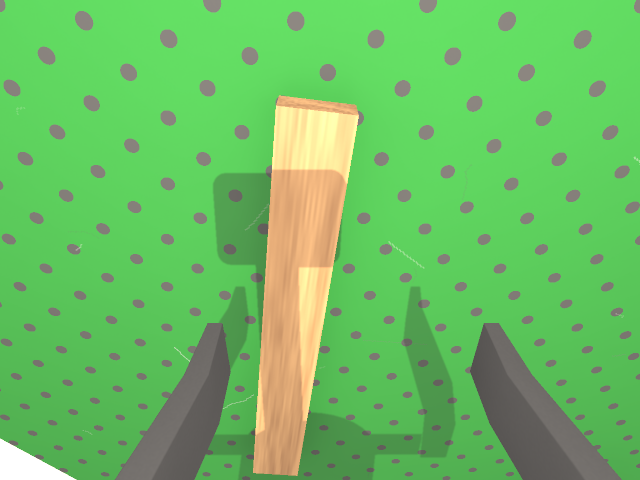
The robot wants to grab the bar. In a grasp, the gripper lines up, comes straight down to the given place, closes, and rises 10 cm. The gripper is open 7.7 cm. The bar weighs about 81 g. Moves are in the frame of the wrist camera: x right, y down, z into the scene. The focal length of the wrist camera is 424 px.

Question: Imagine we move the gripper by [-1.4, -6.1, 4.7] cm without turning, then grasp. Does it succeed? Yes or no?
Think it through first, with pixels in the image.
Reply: Open fingertips: [218, 173] and [401, 173]
Their height above the table: 1.9 cm
Way in: clear.
Between the pads: nothing. They close 0.3 cm short of it.
Answer: No

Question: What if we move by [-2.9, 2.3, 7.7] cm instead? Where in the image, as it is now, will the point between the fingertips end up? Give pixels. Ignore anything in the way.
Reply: [280, 355]

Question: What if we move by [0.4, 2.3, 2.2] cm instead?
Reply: [358, 397]

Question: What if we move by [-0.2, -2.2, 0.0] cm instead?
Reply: [344, 276]

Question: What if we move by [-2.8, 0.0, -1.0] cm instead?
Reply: [257, 357]

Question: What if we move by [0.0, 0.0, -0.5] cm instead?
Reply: [353, 353]

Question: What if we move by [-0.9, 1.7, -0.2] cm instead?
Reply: [322, 405]

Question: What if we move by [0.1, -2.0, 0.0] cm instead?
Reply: [355, 283]

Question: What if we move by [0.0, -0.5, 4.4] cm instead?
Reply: [343, 309]
